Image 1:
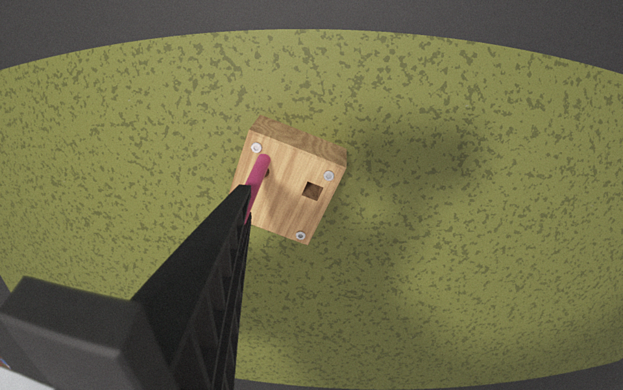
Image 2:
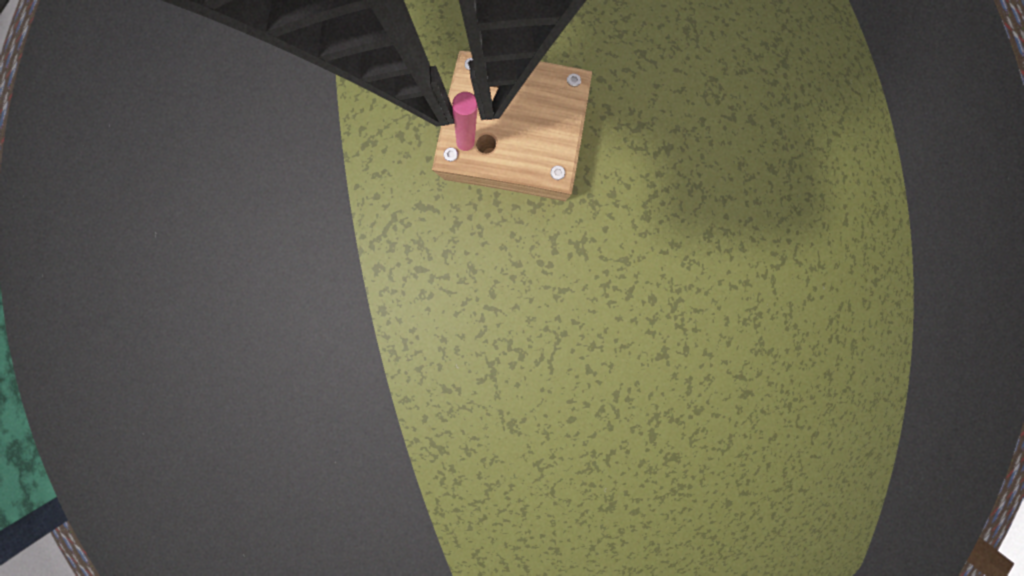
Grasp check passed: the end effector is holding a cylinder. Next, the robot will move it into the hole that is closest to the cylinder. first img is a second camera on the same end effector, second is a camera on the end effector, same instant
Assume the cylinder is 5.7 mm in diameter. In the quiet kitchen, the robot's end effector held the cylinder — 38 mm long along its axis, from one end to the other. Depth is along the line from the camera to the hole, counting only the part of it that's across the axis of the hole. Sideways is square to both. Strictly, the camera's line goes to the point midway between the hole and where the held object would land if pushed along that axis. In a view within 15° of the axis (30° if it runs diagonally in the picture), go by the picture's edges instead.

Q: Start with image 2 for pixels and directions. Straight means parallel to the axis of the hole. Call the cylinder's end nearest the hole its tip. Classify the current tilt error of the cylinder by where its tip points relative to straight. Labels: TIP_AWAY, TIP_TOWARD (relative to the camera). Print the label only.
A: TIP_AWAY
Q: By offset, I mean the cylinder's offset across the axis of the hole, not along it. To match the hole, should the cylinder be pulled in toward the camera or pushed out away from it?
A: Pulled in
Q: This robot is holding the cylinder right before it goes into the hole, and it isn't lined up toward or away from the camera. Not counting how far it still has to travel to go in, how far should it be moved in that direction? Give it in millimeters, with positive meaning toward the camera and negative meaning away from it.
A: +3.1 mm
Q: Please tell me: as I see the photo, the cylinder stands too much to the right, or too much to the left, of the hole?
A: Too much to the left
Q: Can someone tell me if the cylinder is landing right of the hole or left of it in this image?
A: It's landing left of it.
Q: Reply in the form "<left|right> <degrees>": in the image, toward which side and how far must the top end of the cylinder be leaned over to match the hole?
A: left 7
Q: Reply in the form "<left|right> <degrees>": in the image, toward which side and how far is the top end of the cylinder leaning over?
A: right 7
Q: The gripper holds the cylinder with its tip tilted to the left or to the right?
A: The tip is tilted to the left.
